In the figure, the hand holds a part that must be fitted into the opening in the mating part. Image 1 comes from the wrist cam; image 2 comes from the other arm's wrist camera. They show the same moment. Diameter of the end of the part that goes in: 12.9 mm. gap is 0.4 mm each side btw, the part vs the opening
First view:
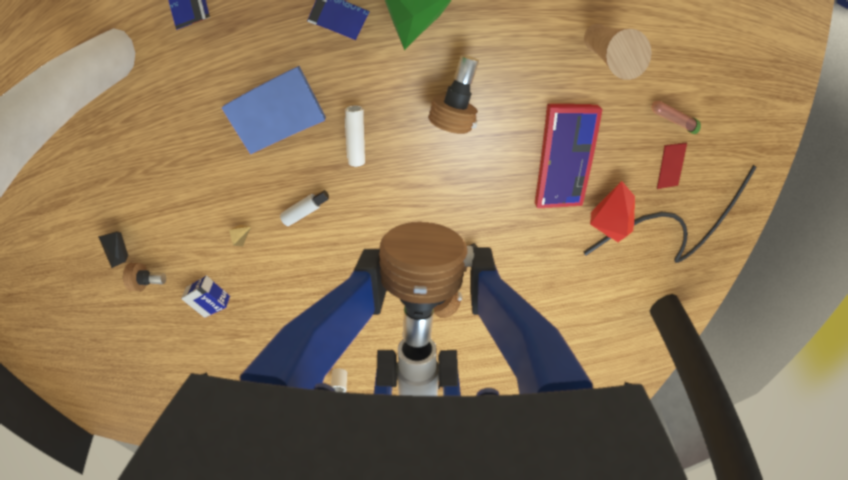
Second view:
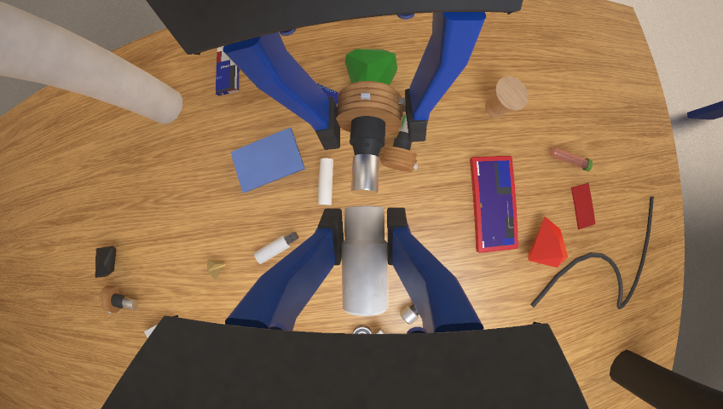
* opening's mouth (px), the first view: (417, 348)
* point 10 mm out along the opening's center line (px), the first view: (416, 335)
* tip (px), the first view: (416, 336)
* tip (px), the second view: (364, 192)
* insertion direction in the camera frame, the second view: [0.01, 1.00, -0.08]
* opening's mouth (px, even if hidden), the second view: (364, 207)
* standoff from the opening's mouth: 7 mm

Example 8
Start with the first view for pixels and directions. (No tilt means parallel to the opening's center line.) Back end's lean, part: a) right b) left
a

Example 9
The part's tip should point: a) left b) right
b
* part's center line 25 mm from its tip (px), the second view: (367, 142)

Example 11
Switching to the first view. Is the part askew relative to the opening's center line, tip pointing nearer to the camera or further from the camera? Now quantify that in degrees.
5° nearer

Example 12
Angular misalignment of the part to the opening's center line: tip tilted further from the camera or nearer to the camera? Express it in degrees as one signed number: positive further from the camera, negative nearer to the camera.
-5
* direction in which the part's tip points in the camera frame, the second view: [-0.06, 0.98, -0.17]
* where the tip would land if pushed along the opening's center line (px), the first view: (417, 345)
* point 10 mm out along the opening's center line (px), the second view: (364, 185)
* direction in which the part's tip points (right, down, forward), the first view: [-0.06, 0.84, 0.54]
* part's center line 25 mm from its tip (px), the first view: (419, 295)
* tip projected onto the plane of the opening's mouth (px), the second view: (364, 207)
